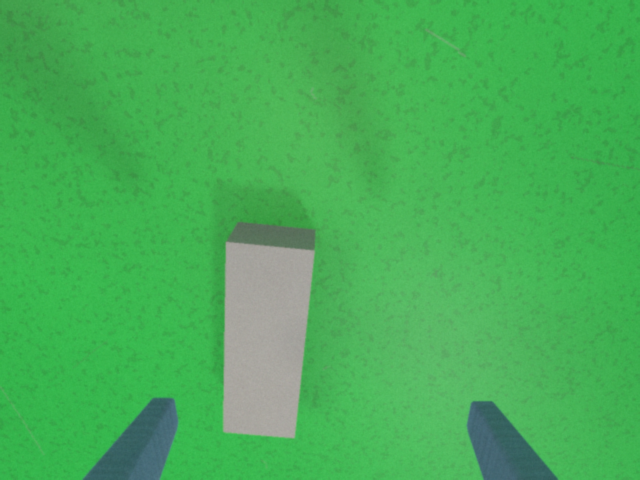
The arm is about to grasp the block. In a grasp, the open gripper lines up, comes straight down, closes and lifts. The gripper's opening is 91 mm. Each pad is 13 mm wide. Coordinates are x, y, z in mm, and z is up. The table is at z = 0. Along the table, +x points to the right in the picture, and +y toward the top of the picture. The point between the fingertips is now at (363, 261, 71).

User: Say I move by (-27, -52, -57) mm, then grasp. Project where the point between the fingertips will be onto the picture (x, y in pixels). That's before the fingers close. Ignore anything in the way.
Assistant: (268, 401)

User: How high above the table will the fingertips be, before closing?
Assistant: 14 mm

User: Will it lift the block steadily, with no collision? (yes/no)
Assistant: yes
